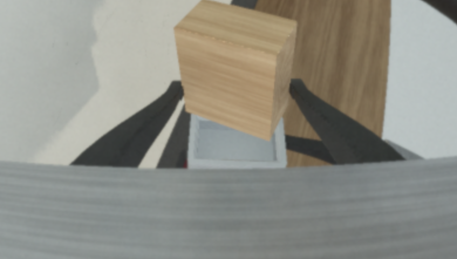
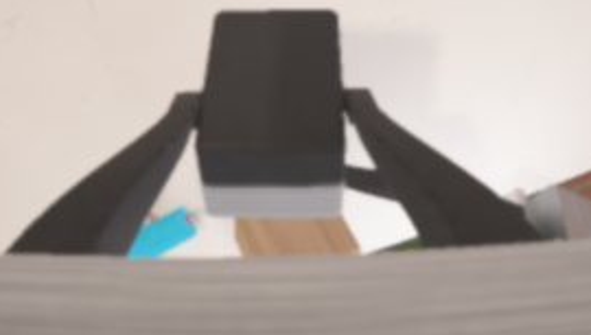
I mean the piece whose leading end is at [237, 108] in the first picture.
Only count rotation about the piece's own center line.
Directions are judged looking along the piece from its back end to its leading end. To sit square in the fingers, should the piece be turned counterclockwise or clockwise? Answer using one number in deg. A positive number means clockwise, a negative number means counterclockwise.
-25.6
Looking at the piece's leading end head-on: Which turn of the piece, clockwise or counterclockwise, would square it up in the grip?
Clockwise
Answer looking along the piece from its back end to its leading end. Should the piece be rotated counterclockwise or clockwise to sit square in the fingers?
Counterclockwise
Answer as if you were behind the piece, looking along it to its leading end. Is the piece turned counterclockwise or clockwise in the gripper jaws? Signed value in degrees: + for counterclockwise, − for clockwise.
-25.6
